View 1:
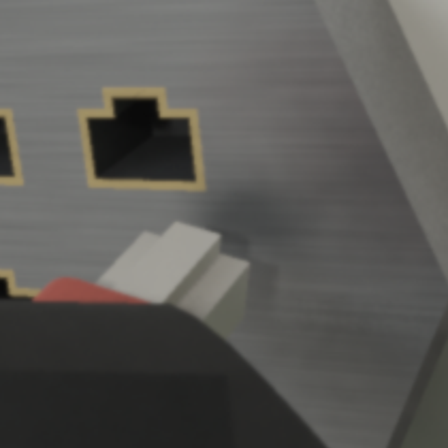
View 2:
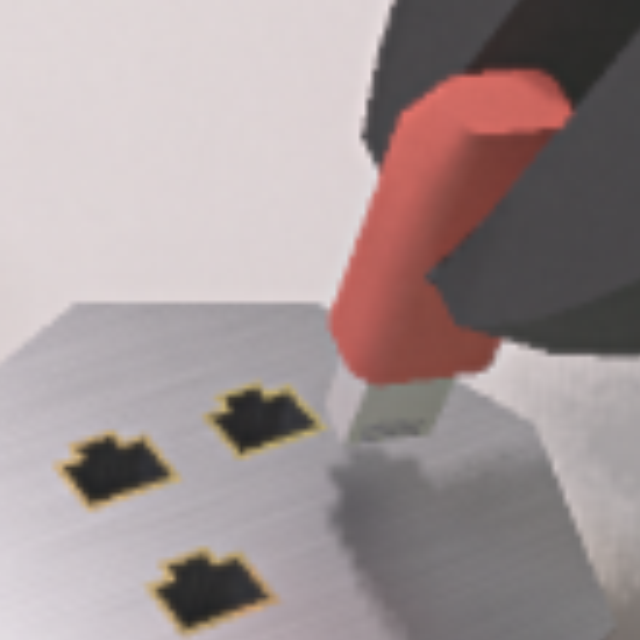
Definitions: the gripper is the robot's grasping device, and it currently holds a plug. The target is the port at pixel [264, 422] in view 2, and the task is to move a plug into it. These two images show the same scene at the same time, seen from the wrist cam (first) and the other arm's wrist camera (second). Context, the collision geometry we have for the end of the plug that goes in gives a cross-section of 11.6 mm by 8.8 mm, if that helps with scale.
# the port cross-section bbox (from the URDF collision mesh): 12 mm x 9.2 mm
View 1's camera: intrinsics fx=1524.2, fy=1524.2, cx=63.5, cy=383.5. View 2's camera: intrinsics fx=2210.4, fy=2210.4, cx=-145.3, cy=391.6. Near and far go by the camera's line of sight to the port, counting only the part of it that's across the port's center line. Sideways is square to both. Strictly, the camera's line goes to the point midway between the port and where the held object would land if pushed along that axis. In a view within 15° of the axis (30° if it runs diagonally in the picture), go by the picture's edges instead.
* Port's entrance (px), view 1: [141, 149]
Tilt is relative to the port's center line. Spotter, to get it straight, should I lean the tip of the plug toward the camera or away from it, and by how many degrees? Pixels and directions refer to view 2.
Toward the camera, 5°
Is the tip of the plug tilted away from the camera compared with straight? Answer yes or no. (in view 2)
yes
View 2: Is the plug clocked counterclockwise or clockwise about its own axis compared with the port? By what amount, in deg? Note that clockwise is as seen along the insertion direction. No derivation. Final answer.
Clockwise, 14°
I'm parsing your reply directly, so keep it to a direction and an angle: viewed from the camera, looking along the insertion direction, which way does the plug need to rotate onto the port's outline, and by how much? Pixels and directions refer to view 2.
counterclockwise 14°
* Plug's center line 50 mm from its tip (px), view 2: [497, 127]
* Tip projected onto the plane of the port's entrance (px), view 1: [221, 247]
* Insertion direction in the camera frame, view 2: [-0.06, 0.71, 0.70]
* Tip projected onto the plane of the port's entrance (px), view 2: [364, 459]
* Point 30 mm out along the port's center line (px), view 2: [311, 243]
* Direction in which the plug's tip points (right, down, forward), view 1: [0.47, -0.53, 0.70]
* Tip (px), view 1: [195, 273]
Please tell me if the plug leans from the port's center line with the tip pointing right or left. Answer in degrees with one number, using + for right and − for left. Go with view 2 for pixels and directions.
-3
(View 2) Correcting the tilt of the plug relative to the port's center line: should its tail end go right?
No
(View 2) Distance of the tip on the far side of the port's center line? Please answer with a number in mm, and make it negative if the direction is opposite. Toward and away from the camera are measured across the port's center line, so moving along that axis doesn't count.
-2
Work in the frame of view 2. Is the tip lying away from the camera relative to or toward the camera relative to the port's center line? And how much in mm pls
Toward, 2 mm
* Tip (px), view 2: [377, 420]
